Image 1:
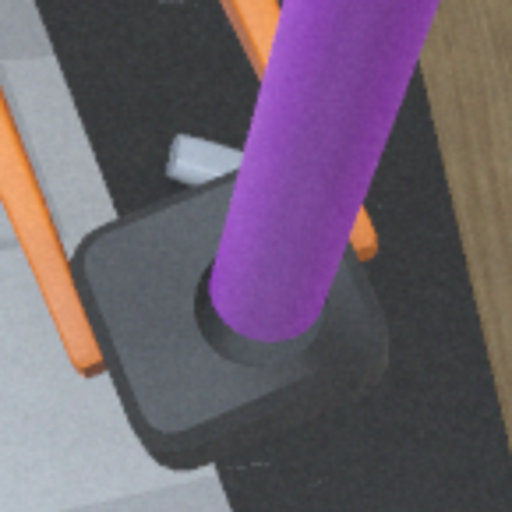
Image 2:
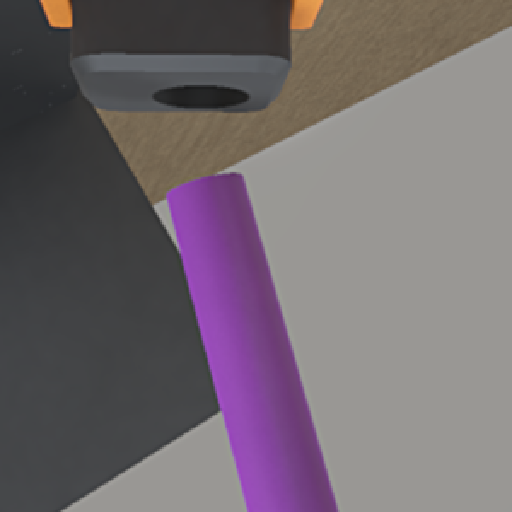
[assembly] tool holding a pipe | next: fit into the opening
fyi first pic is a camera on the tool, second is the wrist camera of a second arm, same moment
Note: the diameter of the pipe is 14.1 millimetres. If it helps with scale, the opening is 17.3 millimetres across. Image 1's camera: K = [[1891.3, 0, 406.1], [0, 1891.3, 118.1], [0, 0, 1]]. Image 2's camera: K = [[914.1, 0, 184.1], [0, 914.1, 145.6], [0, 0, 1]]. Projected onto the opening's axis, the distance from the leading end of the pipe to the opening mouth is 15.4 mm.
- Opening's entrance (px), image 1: (260, 302)
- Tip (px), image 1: (267, 289)
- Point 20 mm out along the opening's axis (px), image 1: (249, 259)
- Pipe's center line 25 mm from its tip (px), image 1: (299, 190)
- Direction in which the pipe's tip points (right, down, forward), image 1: [-0.20, 0.51, 0.83]
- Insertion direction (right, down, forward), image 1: [-0.01, 0.35, 0.94]
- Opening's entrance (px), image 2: (201, 97)
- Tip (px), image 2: (204, 186)
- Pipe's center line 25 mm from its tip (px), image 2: (242, 326)
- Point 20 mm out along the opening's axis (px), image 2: (200, 210)
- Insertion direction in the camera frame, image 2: [0.01, -0.98, 0.19]
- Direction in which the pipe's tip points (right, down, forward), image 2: [-0.25, -0.93, 0.27]
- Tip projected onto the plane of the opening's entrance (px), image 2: (205, 101)
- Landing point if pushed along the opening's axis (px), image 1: (274, 320)
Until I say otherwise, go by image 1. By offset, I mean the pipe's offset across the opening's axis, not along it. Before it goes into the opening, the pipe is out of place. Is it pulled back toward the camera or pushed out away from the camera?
Pulled back
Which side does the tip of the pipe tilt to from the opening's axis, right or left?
Left
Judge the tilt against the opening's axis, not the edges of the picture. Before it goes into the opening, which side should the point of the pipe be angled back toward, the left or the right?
It should be angled back toward the right.
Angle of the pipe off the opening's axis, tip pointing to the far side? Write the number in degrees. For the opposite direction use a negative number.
-8
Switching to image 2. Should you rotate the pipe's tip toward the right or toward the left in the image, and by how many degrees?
Toward the right, 15°
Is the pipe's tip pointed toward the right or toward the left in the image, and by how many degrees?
Toward the left, 15°
